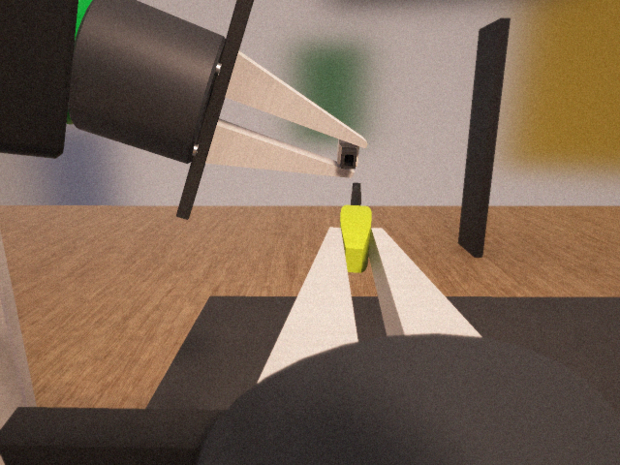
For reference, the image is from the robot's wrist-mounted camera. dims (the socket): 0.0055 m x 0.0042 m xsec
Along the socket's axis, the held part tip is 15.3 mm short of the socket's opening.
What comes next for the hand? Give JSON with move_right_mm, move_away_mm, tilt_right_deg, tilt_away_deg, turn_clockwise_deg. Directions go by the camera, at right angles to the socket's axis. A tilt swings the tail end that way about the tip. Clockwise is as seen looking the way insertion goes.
{"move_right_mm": -1.7, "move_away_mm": -8.1, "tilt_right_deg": 3, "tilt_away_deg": 7, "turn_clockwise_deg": 2}
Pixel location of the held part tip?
(356, 188)
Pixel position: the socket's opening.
(348, 160)
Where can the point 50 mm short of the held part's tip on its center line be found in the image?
(354, 226)
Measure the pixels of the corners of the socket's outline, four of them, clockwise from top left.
(344, 154), (354, 154), (352, 166), (343, 165)
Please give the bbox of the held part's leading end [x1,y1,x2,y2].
[351, 182, 361, 193]
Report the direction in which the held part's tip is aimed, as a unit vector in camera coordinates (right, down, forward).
[0.11, -0.35, 0.93]
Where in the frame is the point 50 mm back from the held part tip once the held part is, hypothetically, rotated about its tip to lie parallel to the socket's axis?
(364, 243)
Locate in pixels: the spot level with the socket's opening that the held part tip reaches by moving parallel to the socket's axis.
(354, 176)
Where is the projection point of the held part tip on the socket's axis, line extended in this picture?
(350, 171)
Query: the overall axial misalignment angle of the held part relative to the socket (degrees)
8°
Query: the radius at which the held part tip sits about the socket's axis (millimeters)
8.3 mm
